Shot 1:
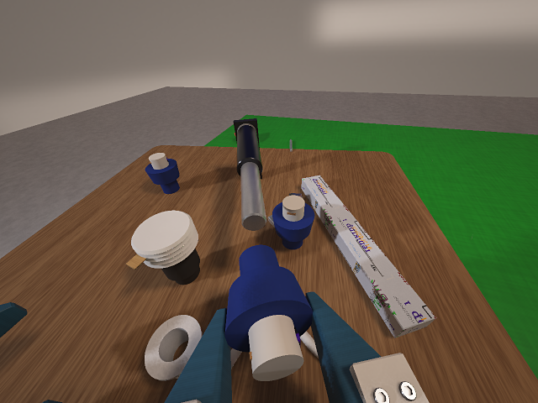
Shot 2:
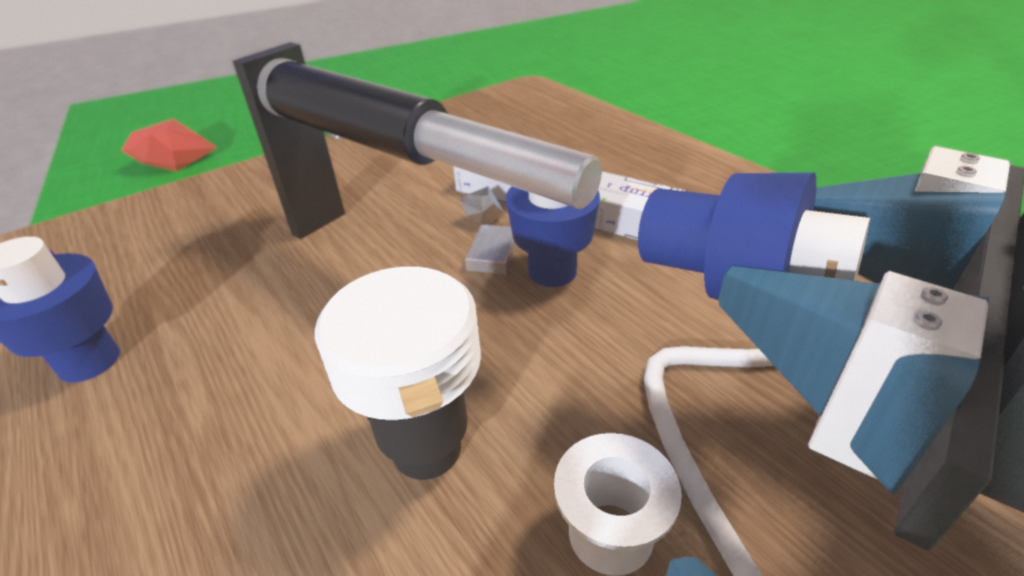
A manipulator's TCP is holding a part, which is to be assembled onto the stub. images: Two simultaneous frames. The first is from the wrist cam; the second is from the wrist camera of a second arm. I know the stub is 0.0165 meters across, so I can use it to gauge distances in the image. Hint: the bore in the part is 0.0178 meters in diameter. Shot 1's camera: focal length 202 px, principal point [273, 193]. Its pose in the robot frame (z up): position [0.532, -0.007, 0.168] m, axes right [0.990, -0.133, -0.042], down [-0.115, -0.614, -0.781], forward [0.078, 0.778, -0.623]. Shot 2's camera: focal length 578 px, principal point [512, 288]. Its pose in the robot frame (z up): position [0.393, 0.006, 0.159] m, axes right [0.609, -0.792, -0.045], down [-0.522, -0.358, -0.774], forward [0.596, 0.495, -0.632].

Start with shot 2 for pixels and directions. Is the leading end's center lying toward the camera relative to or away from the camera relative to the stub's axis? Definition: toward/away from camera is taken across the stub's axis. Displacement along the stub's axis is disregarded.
Away
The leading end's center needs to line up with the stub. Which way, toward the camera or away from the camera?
Toward
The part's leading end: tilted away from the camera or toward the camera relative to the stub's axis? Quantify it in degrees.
0°
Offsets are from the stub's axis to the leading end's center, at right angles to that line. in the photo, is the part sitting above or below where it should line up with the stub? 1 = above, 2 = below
2
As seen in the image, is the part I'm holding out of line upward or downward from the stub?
downward
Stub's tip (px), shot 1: [254, 223]
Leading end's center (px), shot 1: [257, 258]
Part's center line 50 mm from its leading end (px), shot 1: [276, 358]
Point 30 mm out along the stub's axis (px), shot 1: [257, 264]
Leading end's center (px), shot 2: [652, 225]
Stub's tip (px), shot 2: [589, 183]
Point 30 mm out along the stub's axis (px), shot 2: [682, 212]
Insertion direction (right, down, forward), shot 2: [-0.79, -0.36, 0.50]
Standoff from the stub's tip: 21.7 mm
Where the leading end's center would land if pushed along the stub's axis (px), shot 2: [588, 204]
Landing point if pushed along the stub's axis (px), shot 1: [255, 230]
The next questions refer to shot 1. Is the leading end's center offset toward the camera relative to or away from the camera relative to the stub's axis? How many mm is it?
Away, 7.1 mm
